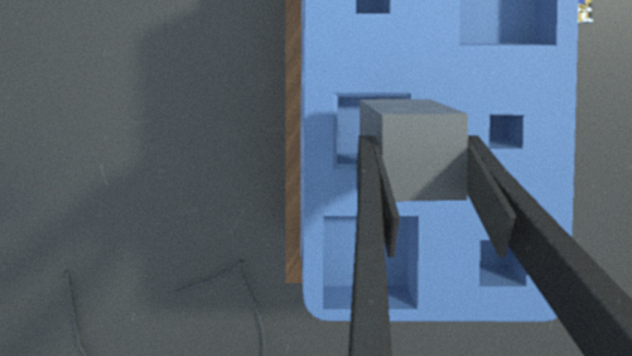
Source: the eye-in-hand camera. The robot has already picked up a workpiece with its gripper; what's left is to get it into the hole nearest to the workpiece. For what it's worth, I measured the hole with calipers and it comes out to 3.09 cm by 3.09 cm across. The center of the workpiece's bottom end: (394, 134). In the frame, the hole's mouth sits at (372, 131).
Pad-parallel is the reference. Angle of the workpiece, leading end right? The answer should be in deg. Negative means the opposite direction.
-2.9

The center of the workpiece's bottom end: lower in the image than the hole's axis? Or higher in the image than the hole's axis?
higher

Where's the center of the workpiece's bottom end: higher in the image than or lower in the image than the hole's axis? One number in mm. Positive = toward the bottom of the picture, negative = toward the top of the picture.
-2.6

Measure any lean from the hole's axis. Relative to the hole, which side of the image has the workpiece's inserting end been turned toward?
Left

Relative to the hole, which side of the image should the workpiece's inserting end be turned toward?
Right

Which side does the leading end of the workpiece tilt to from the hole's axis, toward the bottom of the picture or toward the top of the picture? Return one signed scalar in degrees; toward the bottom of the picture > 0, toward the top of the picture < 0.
1.5

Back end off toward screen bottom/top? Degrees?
Toward screen top, 1.5°

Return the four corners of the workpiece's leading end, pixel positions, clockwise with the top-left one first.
(359, 99), (429, 98), (429, 169), (359, 170)

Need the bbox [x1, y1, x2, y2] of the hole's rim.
[337, 97, 406, 165]

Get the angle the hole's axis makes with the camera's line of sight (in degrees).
16.6

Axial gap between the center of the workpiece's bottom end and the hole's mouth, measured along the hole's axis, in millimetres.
16.7 mm

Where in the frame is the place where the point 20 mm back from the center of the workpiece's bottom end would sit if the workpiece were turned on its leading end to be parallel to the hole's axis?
(407, 147)

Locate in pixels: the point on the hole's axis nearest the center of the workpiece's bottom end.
(379, 140)

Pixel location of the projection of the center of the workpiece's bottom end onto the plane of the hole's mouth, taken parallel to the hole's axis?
(386, 125)
